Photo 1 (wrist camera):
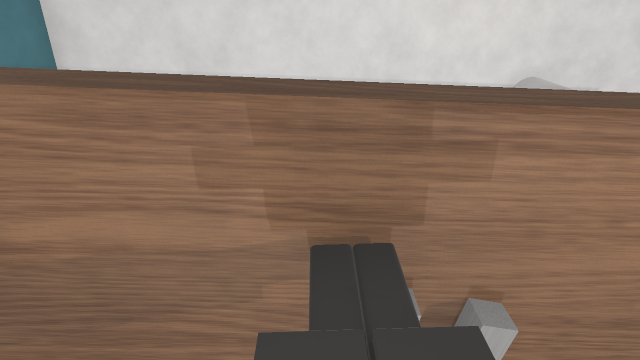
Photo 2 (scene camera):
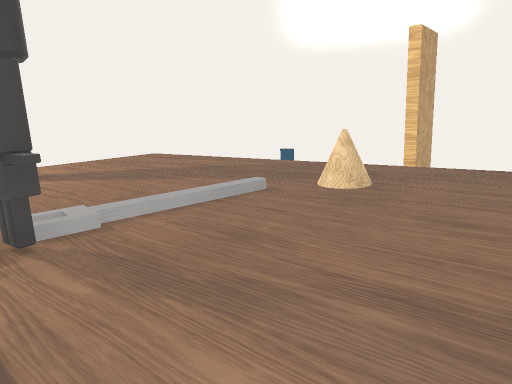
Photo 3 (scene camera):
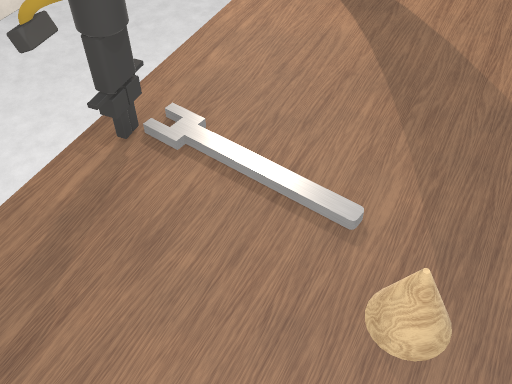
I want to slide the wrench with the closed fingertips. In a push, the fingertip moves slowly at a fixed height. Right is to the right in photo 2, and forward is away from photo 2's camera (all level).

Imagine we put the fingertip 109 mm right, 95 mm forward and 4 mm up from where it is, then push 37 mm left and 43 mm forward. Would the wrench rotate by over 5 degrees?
Yes.
